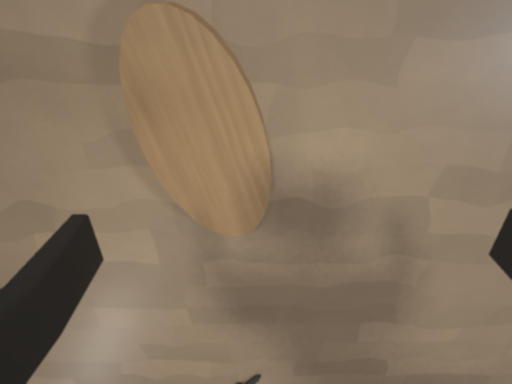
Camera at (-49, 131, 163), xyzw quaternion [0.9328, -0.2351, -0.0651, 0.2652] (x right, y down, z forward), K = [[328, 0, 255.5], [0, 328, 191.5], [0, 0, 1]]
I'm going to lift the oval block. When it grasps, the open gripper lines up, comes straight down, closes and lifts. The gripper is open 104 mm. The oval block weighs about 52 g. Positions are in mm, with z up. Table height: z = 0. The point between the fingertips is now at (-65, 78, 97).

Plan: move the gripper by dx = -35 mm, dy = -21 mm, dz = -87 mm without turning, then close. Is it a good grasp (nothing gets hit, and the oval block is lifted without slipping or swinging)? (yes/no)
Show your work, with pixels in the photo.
Open fingertips: (139, 185) and (332, 182)
Their height above the table: 10 mm
Way in: clear.
The fingers overlap it by 5 mm from their tips.
Width at the pads: 58 mm
Once gripped, the pads press on it about 10° from head-on.
Weight: about 52 g
Center of mass: (204, 136), 27 mm horizontally from the middle of where it's gripped
The pads can hold that.
Answer: yes

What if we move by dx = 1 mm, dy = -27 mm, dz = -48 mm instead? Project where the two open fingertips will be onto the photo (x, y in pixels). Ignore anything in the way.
(191, 208) and (438, 204)

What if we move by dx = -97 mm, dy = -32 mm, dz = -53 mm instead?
(39, 284) and (240, 282)

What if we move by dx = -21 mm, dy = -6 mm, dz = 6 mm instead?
(42, 298) and (431, 293)

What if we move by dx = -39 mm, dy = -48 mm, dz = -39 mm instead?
(139, 287) and (367, 284)

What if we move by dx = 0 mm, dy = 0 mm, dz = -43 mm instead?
(144, 163) and (425, 159)

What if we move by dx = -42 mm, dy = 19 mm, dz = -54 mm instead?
(38, 158) and (296, 154)
